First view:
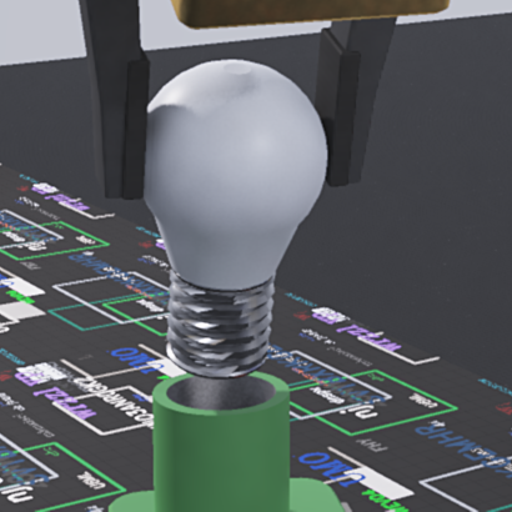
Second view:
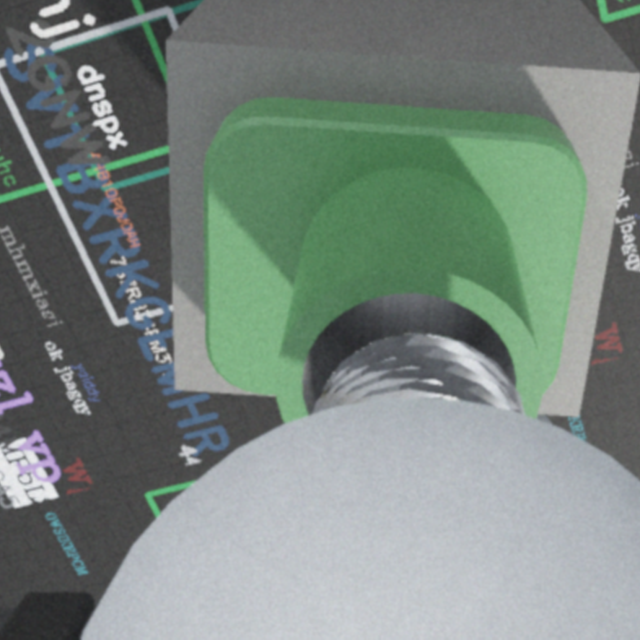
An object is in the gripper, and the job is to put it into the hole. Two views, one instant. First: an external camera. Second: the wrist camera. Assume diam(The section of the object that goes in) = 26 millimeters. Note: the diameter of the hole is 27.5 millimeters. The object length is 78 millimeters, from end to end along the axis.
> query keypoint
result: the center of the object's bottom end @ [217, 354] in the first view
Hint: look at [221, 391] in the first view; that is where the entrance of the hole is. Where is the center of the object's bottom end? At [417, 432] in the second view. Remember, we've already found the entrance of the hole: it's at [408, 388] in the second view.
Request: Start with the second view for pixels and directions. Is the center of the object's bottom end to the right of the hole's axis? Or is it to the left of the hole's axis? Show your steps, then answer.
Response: Leading end at [417, 432], hole at [408, 388]
Gap along the axis ≈ 9.8 mm
Pushed straight in, it lands at [416, 386]
Its miss has a component of 7.9 px to the right
Scale that way ≈ 7.82 px/mm
Offset = 7.9 / 7.82 = 1.0 mm
=> Right

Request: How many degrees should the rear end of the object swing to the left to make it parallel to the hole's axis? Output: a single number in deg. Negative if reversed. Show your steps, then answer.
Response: Leading end at [417, 432]
30 mm back along its center line: [418, 559]
If it were straight, that would be at [422, 625]
The difference has a component of 2.9 px to the left
At about 11.06 px/mm, that's 2.9 / 11.06 = 0.3 mm
Its rear end leans asin(0.3 / 30) = 1° that way, so its leading end points to the right
=> -1

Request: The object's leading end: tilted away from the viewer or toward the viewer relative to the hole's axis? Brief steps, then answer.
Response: If it were straight, the object would be seen about 36° from end-on
It's seen about 22° from end-on
Its rear end leans 36 - 22 = 14° toward the viewer, so its leading end points away from the viewer
=> Away

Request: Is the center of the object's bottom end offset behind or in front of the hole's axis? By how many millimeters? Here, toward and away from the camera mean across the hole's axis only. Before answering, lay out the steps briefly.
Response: The second view: leading end at [417, 432], hole at [408, 388]
The first view: leading end at [217, 354], hole at [221, 391]
Let g be the gap along the axis, d the offset away from the second view's camera, and s the offset to the right in the second view
s ≈ 1.0 mm
In the second view it looks 5.2 mm out along the axis: 0.55 g + 0.84 d - 0.01 s = 5.2
In the first view it looks 9.1 mm out along the axis: 0.94 g + 0.32 d - 0.09 s = 9.1
Solving: g = 9.9 mm, d = -0.3 mm
=> 0.3 mm in front
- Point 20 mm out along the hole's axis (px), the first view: [220, 314]
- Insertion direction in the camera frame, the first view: [0.00, 0.98, 0.17]
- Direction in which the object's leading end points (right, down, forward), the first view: [-0.09, 0.92, 0.38]
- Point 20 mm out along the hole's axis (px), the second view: [409, 488]
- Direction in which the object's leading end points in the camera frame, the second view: [0.04, -0.20, 0.98]
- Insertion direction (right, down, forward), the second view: [0.02, -0.42, 0.91]
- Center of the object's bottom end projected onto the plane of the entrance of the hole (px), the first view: [217, 392]

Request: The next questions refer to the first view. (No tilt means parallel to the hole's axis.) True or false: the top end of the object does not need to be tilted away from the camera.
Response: False

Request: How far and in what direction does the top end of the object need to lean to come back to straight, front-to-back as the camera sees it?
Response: 13° away from the camera

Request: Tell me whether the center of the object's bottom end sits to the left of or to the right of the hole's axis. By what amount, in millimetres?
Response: 0.9 mm left

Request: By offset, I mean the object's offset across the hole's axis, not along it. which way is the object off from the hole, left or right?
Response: left
